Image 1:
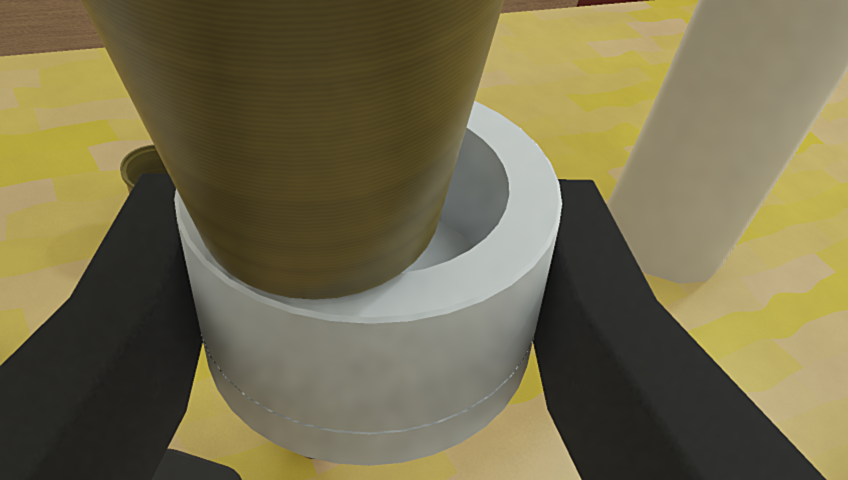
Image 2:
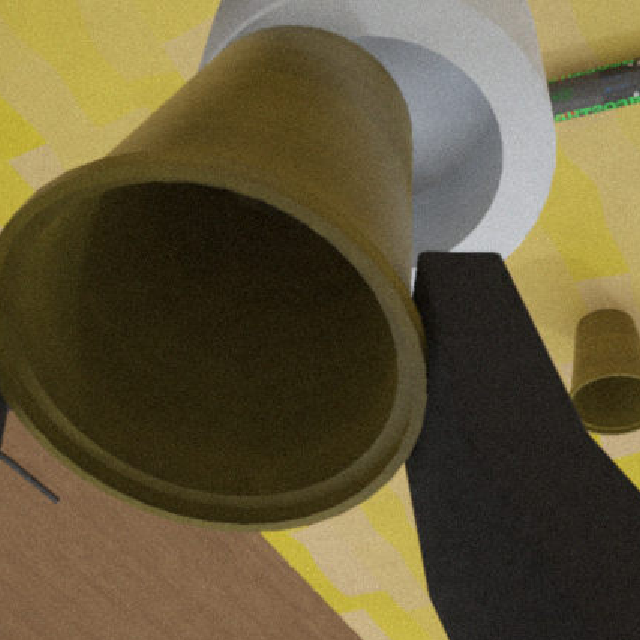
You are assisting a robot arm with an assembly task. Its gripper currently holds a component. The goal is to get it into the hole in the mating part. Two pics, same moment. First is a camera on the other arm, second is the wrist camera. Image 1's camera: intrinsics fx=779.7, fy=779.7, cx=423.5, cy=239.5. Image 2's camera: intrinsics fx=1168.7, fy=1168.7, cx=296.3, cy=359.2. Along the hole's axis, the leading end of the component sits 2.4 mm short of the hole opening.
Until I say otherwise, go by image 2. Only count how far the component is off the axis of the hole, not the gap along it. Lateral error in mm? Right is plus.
-7.4 mm
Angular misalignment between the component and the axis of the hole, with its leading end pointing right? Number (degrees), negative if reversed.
7.9
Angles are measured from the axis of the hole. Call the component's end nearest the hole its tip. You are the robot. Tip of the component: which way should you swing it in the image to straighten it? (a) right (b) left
b
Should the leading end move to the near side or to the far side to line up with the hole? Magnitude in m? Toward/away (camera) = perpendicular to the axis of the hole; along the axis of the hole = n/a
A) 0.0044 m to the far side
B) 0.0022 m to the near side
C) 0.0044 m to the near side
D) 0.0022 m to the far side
A
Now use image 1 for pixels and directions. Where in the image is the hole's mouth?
(371, 177)
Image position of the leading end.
(320, 201)
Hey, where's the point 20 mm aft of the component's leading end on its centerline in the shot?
(306, 30)
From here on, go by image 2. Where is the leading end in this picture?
(301, 132)
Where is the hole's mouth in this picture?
(366, 164)
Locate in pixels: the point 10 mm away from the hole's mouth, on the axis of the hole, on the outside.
(363, 212)
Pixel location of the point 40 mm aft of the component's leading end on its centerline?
(198, 364)
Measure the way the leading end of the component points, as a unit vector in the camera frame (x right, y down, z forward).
[0.21, -0.61, 0.76]
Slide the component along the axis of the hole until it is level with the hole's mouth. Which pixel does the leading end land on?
(302, 121)
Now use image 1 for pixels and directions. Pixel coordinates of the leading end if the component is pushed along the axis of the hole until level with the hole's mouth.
(321, 219)
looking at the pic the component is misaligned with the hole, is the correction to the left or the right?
to the right
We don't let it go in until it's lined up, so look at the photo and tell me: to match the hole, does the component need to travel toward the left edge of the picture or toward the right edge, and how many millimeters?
Toward the right edge, 5.3 mm
